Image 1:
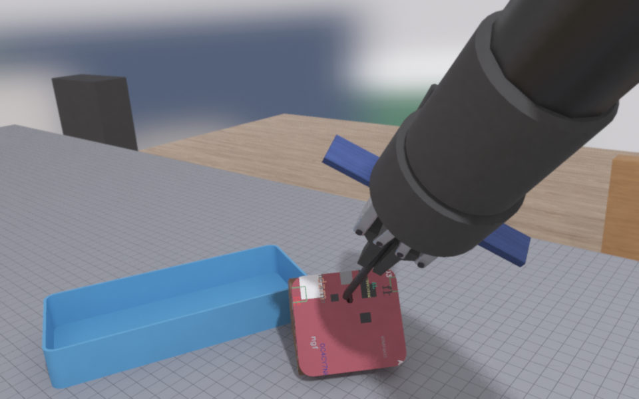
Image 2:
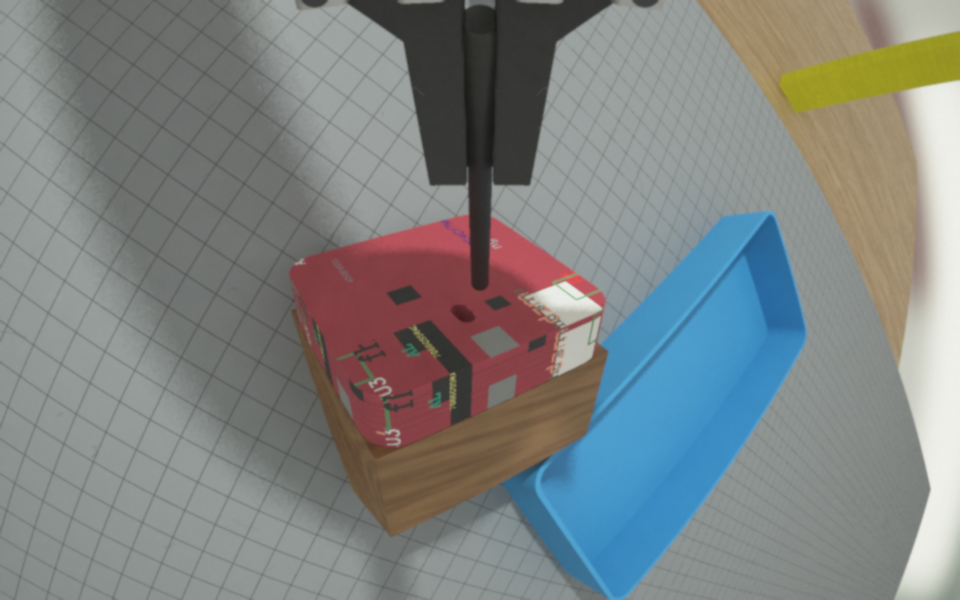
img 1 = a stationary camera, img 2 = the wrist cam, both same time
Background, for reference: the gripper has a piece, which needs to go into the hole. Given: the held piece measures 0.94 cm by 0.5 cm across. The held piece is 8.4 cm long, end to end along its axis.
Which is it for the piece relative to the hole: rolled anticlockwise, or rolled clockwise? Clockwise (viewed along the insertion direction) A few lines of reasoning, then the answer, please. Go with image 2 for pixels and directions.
Across its tip, its midline runs from [471, 276] to [488, 276]
Matched to the hole, that would run from [472, 280] to [487, 272]
So it's rolled about 33° clockwise
So: Clockwise

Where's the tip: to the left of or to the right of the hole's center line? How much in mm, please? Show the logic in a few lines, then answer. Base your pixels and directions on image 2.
Tip at [479, 276], hole at [462, 312]
Gap along the axis ≈ 12.5 mm
Pushed straight in, it lands at [478, 311]
Its miss has a component of 15.8 px to the right
Scale that way ≈ 3.36 px/mm
Offset = 15.8 / 3.36 = 4.7 mm
So: 4.7 mm right

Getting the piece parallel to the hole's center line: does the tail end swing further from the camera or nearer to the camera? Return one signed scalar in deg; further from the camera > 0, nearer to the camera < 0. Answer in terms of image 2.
+30

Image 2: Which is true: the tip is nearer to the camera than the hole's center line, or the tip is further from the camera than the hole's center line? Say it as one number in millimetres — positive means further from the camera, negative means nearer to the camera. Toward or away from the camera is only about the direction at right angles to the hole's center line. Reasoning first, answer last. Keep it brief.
Tip at [479, 276], hole at [462, 312]
Gap along the axis ≈ 12.5 mm
Pushed straight in, it lands at [478, 311]
Its miss has a component of 1.3 px further from the camera
Scale that way ≈ 1.99 px/mm
Offset = 1.3 / 1.99 = 0.7 mm
So: +0.7

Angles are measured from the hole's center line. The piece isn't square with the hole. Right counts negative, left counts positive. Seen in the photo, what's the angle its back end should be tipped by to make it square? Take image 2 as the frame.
-2°

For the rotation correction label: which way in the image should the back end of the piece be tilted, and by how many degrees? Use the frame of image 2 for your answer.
Right, 2°
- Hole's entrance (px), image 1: [349, 297]
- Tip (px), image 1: [346, 295]
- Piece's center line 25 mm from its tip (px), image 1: [358, 279]
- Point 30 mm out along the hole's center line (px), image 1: [355, 296]
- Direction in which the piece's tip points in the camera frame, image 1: [-0.32, 0.59, 0.74]
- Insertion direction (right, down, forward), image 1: [-0.08, 0.20, 0.98]
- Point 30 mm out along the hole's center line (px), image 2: [464, 221]
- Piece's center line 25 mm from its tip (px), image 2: [479, 228]
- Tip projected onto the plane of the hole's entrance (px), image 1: [344, 295]

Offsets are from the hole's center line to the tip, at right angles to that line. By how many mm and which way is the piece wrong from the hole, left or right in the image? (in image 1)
4.5 mm left

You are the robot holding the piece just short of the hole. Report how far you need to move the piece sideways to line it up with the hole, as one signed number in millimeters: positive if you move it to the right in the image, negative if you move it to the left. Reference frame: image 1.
+4.5 mm
